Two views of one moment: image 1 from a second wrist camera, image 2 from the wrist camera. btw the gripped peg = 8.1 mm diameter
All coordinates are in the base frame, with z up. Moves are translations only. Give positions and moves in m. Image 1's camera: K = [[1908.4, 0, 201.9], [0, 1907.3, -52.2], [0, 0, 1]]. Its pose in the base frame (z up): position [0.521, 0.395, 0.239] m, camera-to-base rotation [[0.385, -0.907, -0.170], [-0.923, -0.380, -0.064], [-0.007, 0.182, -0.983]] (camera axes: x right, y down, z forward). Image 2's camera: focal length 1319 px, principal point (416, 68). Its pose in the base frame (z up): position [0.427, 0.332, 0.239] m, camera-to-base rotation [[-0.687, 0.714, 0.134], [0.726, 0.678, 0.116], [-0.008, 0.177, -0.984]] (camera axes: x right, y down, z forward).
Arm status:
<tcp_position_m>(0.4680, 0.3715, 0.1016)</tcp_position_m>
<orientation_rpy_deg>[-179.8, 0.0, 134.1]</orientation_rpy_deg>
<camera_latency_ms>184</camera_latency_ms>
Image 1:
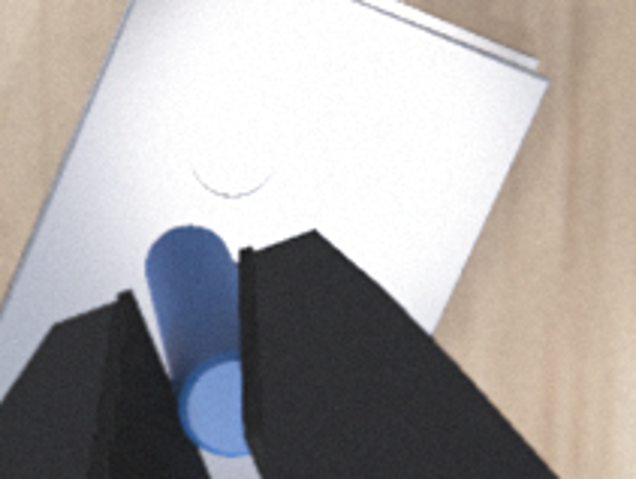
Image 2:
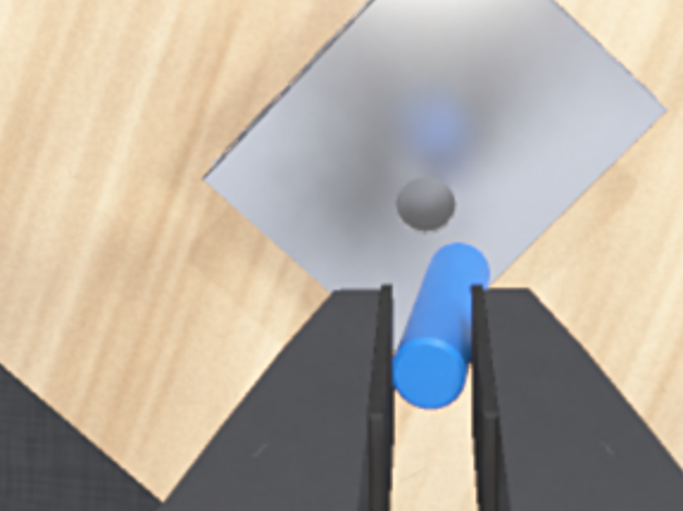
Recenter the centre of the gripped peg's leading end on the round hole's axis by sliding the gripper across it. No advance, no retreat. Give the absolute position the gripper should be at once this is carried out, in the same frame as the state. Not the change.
(0.4708, 0.3681, 0.1016)
